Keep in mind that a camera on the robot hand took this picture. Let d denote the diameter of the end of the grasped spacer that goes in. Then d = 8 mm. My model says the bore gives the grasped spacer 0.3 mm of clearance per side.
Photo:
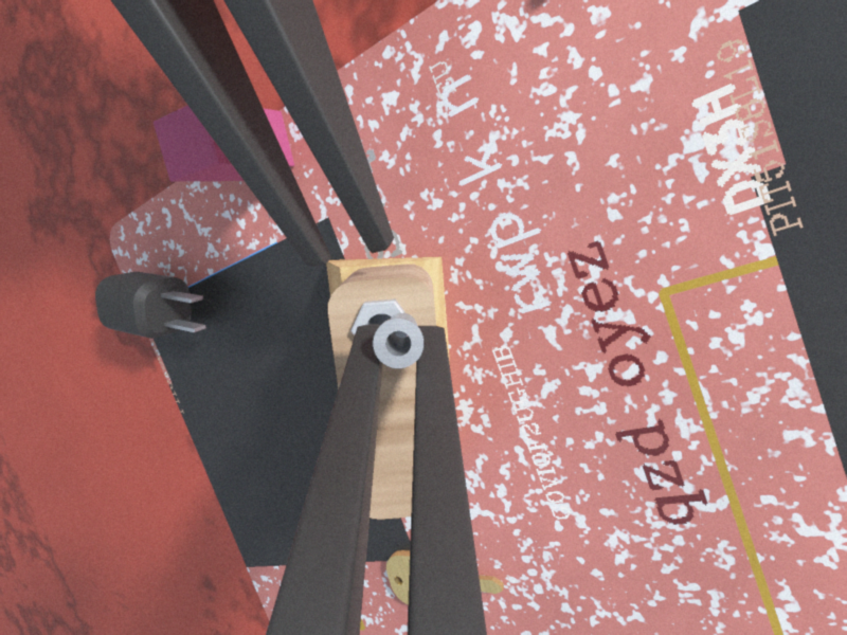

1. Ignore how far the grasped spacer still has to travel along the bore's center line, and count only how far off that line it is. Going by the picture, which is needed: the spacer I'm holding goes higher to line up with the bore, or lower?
lower
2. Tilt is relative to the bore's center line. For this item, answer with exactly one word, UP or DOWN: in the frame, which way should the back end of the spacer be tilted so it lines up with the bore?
DOWN
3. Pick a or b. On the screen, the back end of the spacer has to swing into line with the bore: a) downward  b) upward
a
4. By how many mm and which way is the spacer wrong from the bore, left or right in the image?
5.7 mm right
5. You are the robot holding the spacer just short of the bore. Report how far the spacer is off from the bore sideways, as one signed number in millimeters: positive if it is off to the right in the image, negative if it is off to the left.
+5.7 mm
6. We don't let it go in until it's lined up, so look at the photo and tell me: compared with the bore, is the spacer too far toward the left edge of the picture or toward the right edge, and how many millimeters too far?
Toward the right edge, 5.7 mm
